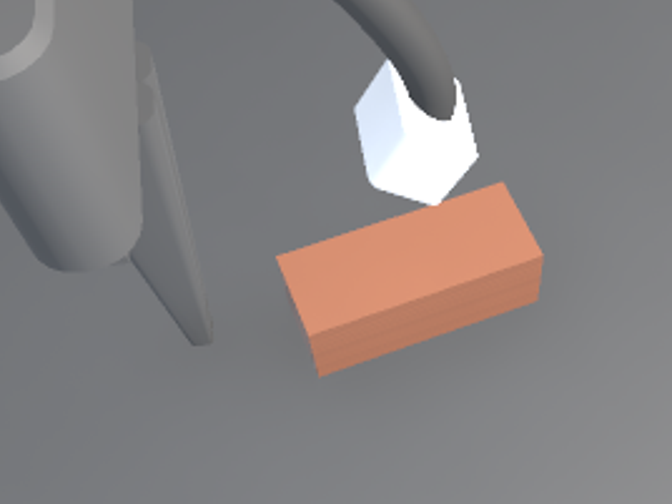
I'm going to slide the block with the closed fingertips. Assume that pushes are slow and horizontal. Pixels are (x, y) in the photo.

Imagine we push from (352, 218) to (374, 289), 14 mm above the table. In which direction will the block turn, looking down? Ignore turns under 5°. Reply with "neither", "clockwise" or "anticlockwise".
anticlockwise
